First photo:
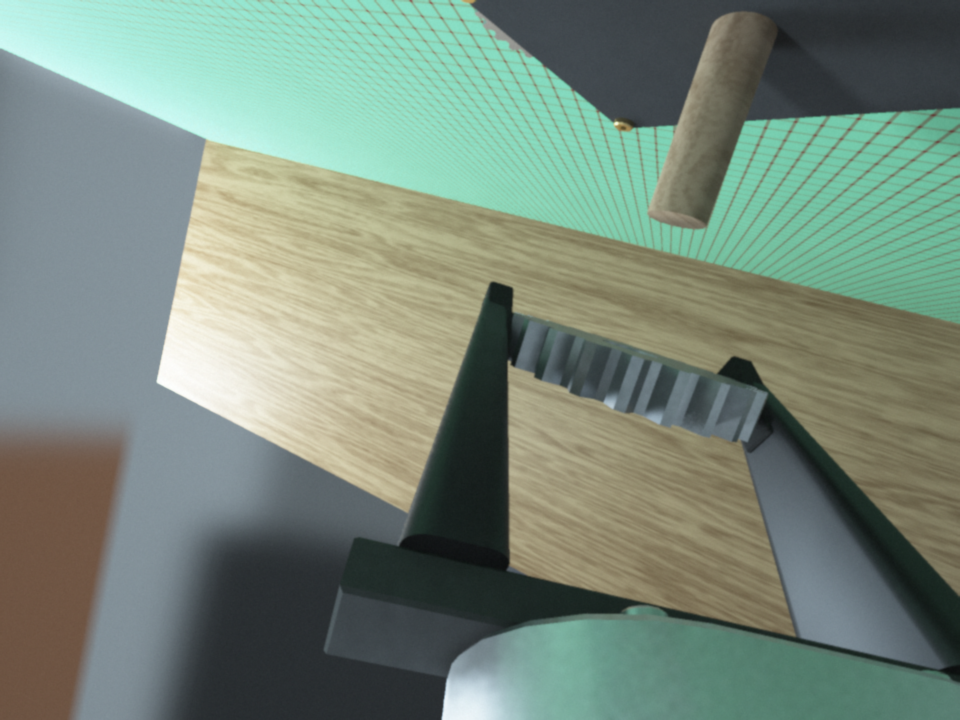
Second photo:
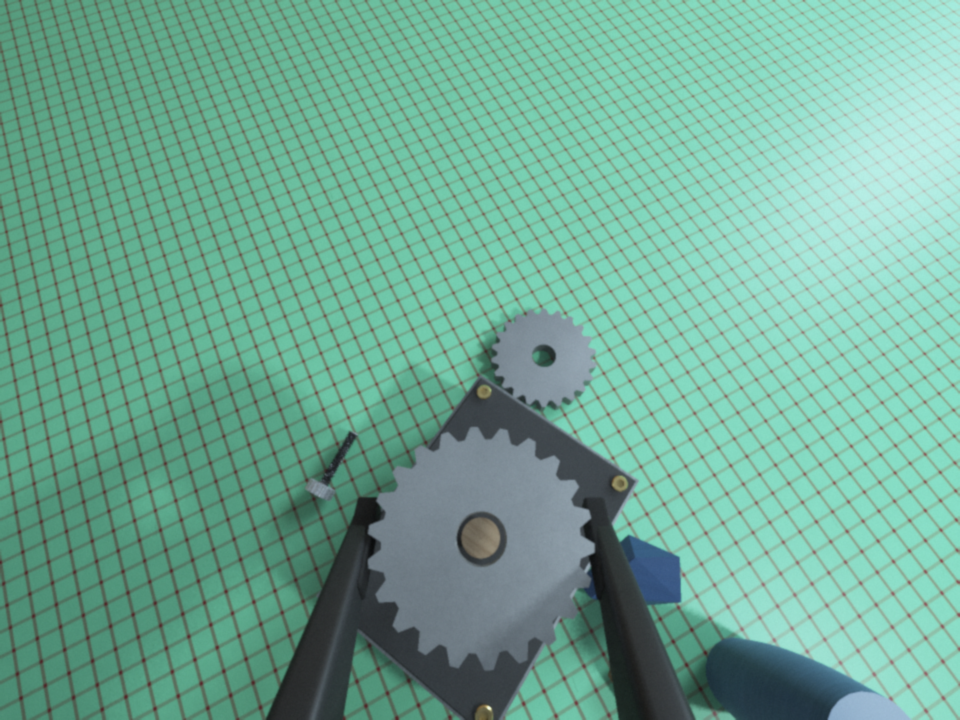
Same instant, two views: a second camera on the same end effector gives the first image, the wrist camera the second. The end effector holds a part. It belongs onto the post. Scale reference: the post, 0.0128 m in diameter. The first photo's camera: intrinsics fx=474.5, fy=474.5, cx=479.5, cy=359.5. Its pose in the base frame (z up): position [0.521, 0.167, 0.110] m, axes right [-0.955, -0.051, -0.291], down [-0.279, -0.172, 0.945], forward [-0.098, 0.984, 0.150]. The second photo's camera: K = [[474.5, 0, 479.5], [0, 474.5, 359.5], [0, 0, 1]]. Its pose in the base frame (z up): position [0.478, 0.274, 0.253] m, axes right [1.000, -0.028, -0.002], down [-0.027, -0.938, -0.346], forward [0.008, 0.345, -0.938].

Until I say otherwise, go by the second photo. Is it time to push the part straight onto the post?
Yes. It's lined up and straight, so push it straight on.
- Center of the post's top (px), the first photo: [676, 220]
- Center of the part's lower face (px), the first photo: [629, 348]
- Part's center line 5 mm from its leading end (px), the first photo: [622, 369]
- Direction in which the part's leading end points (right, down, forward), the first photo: [0.29, -0.95, -0.15]
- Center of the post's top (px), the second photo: [480, 537]
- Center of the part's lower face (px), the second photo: [480, 538]
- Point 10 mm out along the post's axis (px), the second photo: [480, 537]
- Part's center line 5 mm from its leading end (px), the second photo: [480, 538]
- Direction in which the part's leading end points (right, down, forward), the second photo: [0.00, 0.35, 0.94]
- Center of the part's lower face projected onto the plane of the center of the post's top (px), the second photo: [480, 537]
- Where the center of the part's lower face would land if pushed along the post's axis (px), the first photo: [675, 219]
